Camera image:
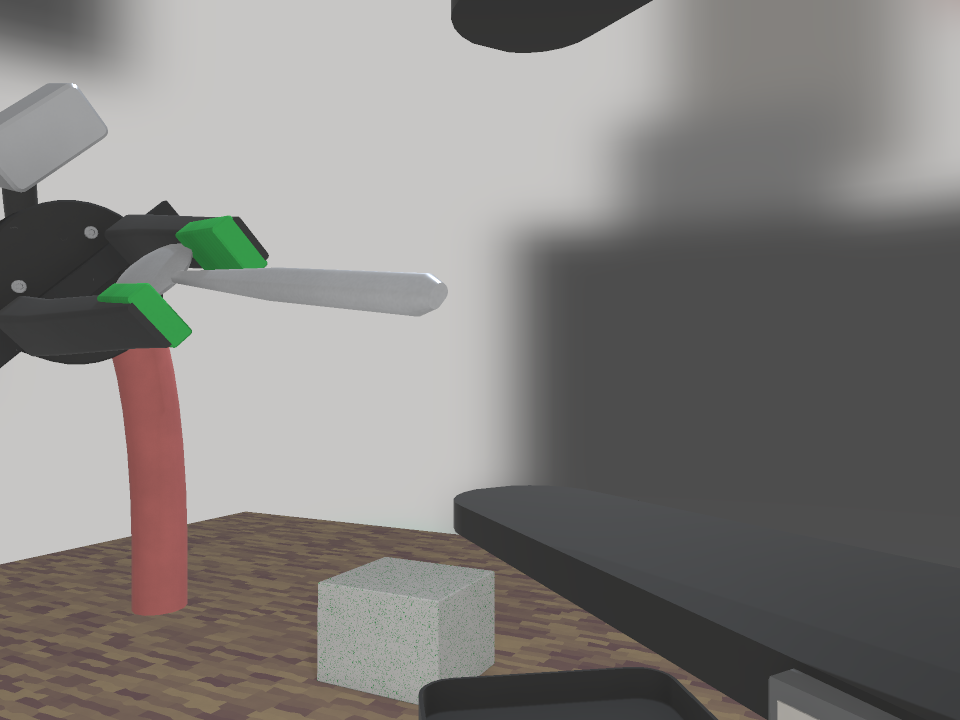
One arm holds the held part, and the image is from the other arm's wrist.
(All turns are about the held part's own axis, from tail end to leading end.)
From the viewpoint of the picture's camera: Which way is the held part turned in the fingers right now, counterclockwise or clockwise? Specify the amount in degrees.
counterclockwise, 6 degrees

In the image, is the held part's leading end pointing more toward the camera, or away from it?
toward

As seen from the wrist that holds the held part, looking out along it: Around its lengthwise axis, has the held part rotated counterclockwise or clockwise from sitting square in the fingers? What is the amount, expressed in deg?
clockwise, 6 degrees

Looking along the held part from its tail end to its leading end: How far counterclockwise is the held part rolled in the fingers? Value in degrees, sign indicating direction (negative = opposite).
-6
